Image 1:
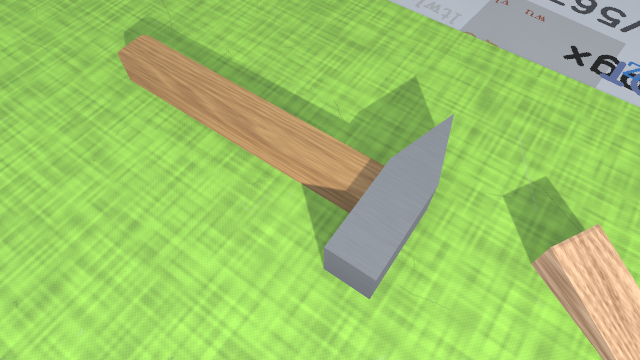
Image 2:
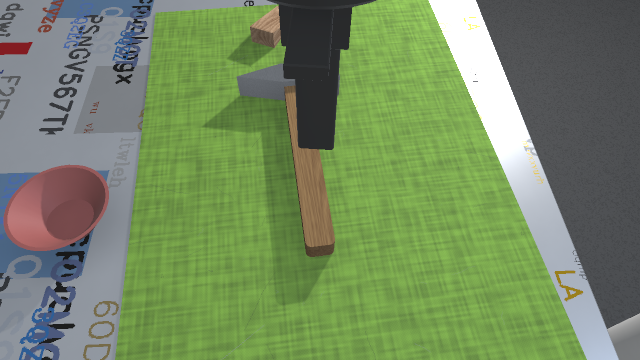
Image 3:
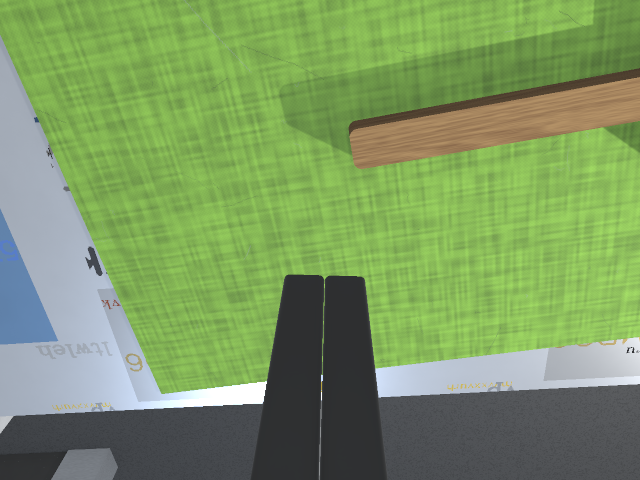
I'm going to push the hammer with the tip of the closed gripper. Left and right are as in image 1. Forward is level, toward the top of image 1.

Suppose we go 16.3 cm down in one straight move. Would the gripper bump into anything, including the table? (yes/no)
no
